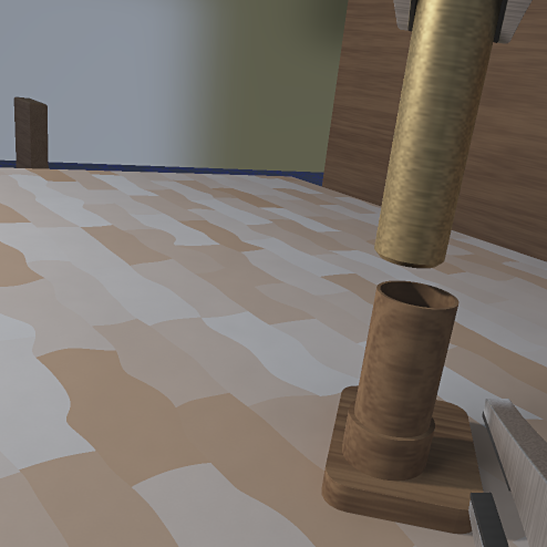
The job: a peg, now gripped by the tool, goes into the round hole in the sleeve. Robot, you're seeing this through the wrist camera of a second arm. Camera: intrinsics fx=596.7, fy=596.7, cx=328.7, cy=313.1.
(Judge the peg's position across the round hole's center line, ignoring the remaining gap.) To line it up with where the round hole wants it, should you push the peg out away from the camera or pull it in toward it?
Pull in
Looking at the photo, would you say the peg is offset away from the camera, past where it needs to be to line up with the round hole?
Yes
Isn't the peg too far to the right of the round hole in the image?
No
